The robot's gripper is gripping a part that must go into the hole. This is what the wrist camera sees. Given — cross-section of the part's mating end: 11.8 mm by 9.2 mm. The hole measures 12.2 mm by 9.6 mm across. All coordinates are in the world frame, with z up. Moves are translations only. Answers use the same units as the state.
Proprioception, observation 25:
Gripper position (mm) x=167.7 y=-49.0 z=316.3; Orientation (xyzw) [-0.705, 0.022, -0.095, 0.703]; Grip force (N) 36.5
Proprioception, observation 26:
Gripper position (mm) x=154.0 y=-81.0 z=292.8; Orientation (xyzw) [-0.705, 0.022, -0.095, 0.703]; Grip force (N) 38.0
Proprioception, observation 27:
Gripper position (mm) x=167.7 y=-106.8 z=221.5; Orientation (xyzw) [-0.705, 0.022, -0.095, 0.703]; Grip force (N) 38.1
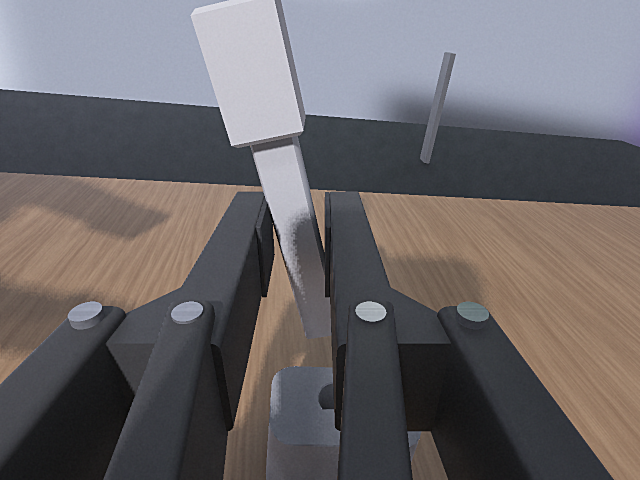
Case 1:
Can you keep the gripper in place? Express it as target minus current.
x=0.0 y=0.0 z=0.0
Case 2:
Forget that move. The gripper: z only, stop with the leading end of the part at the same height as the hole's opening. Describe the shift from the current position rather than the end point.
x=0.0 y=0.0 z=-13.2
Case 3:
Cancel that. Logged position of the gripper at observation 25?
x=167.7 y=-49.0 z=316.3
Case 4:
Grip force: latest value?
38.1 N
